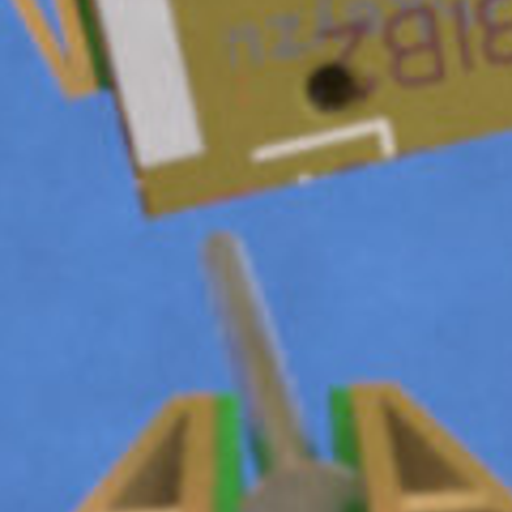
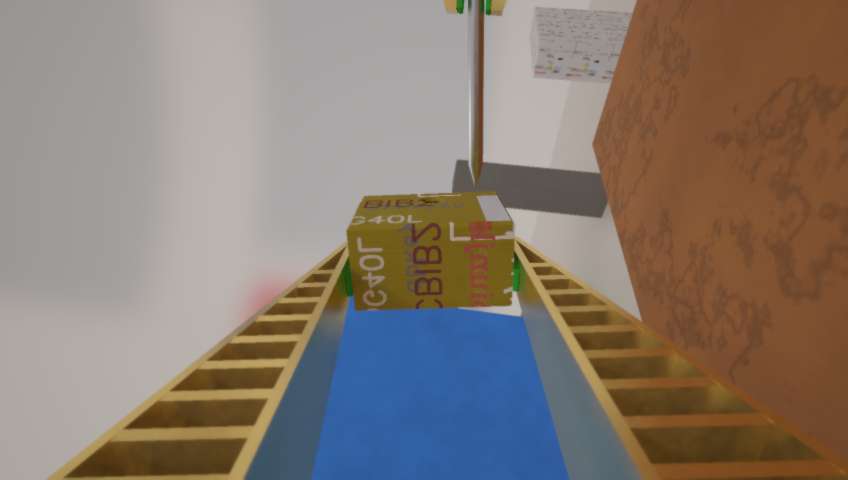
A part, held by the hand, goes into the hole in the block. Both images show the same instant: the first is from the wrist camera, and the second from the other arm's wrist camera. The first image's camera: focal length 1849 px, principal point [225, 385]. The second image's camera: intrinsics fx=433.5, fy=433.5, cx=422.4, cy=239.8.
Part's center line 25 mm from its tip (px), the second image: [475, 107]
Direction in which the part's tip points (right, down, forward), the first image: [-0.09, -0.36, 0.93]
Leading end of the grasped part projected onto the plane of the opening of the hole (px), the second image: [475, 189]
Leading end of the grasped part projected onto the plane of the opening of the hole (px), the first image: [214, 231]
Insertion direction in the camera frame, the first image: [-0.09, -0.34, 0.94]
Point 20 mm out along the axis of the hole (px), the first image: [363, 134]
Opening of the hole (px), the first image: [332, 90]
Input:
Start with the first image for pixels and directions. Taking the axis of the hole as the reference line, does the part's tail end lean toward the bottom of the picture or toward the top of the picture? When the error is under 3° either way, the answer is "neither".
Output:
neither
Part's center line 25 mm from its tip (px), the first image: [241, 315]
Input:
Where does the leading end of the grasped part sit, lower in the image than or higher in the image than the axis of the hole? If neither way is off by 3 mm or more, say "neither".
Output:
Lower
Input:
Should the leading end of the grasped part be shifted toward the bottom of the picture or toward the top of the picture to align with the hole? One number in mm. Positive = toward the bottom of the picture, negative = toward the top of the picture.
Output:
-14
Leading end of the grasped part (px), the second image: [475, 186]
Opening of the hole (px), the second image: [432, 200]
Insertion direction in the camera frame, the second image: [0.04, 0.93, 0.37]
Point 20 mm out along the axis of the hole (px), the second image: [430, 133]
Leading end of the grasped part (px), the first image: [215, 233]
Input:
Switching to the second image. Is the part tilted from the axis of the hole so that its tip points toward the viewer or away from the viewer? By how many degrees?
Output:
1° toward
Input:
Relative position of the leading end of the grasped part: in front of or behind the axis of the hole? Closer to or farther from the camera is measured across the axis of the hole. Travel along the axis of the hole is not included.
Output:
Behind
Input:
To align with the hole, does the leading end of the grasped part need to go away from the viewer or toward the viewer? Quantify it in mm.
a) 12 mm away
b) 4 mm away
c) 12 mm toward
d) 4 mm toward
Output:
c
